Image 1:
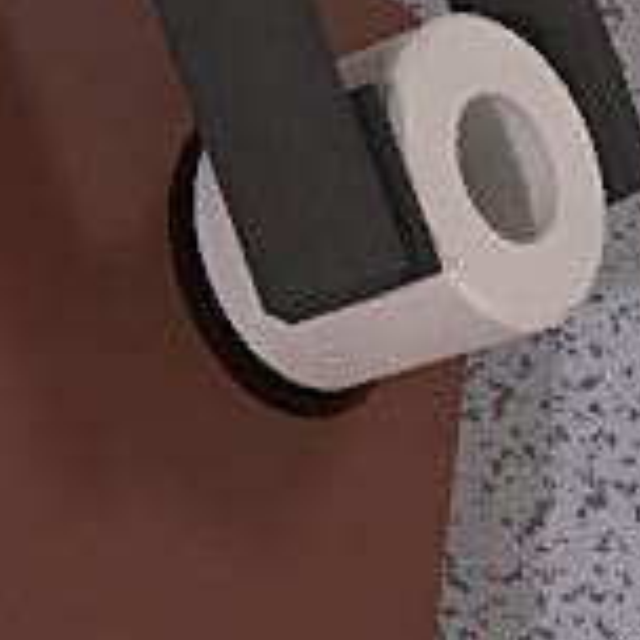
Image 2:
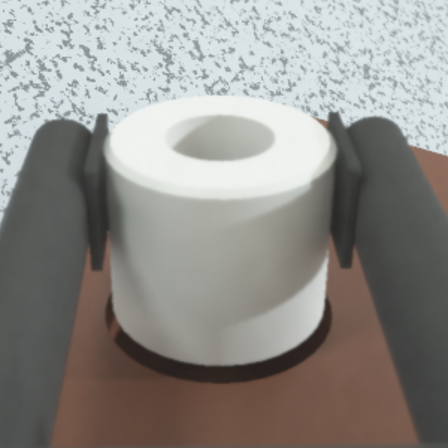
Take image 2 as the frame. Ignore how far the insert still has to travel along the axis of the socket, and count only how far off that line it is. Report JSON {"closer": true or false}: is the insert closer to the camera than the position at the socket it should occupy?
{"closer": true}

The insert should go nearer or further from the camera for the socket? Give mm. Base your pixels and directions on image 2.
Further, 1.0 mm.

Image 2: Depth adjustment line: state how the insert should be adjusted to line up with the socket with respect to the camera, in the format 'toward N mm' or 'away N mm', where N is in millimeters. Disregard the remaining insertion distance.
away 1.0 mm
